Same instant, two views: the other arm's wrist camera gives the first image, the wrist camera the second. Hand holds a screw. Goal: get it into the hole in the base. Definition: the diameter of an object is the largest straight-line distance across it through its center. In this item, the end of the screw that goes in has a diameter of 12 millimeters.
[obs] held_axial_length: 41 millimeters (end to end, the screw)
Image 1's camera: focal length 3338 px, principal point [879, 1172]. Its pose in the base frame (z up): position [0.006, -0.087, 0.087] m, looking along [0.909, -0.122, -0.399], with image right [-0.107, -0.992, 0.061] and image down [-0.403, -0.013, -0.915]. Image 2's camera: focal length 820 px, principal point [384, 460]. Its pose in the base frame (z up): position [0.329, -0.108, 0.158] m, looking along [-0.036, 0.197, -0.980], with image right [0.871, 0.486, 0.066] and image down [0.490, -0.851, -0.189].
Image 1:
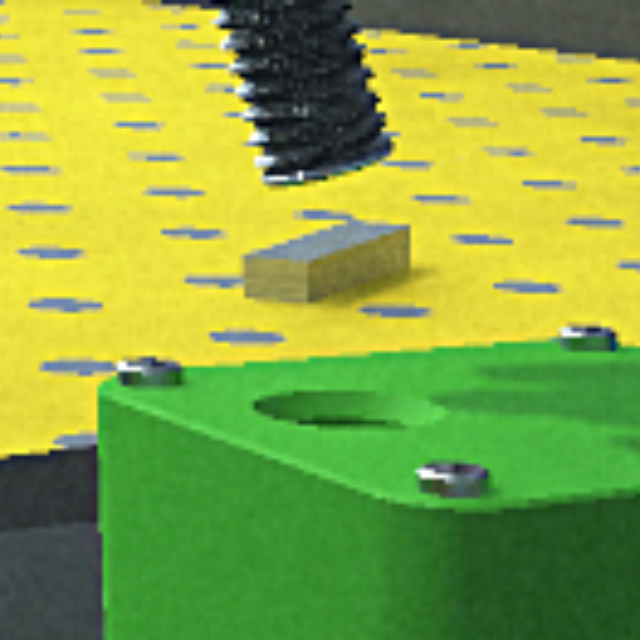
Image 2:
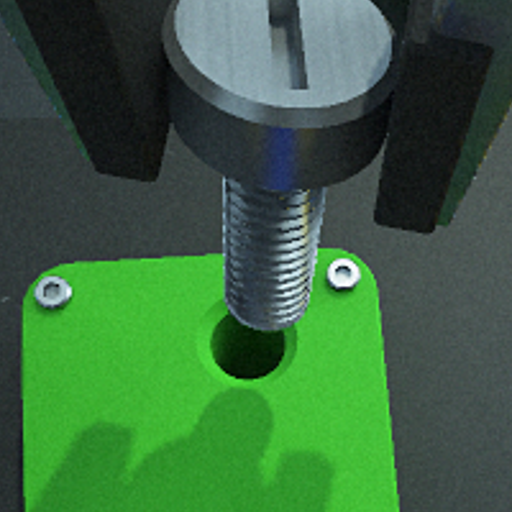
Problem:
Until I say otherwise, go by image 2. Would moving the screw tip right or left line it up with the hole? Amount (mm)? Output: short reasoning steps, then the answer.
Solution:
Tip at [266, 298], hole at [246, 339]
Gap along the axis ≈ 19.1 mm
Pushed straight in, it lands at [275, 343]
Its miss has a component of 27.0 px right
Scale that way ≈ 6.22 px/mm
Offset = 27.0 / 6.22 = 4.3 mm
Final answer: Left, 4.3 mm

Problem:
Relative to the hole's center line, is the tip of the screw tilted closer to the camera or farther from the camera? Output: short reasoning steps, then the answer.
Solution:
Tip at [266, 298]
30 mm back along its center line: [279, 127]
If it were straight, that would be at [245, 187]
The difference has a component of 59.0 px farther from the camera
At about 8.76 px/mm, that's 59.0 / 8.76 = 6.7 mm
Its upper end leans asin(6.7 / 30) = 13° that way, so its tip points closer to the camera
Final answer: Closer

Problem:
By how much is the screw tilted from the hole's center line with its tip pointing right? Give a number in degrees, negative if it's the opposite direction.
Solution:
-10

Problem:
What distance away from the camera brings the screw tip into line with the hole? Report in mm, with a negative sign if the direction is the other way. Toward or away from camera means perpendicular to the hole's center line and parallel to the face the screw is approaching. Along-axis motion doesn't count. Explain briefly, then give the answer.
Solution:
Image 2: tip at [266, 298], hole at [246, 339]
Image 1: tip at [329, 168], hole at [349, 408]
Let g be the gap along the axis, d the offset away from image 2's camera, and s the offset to the right in image 2
s ≈ 4.3 mm
In image 2 it looks 4.8 mm out along the axis: 0.34 g + 0.94 d - 0.04 s = 4.8
In image 1 it looks 19.6 mm out along the axis: 0.98 g - 0.13 d + 0.14 s = 19.6
Solving: g = 19.2 mm, d = -1.6 mm
Final answer: +1.6

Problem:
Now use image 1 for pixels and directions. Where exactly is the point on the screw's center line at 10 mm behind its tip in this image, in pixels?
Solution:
[294, 47]

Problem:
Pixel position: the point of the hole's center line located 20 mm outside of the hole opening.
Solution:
[349, 165]

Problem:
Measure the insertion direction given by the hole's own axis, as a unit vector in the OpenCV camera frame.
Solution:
[-0.06, 0.92, 0.40]

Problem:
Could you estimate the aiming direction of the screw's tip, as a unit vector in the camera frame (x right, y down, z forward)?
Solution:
[0.21, 0.87, 0.45]

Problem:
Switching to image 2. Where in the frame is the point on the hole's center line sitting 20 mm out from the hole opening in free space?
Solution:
[232, 291]

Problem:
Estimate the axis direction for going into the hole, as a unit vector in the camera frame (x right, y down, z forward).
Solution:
[-0.07, 0.19, 0.98]

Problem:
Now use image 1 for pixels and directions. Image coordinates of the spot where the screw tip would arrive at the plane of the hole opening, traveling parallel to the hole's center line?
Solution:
[330, 398]
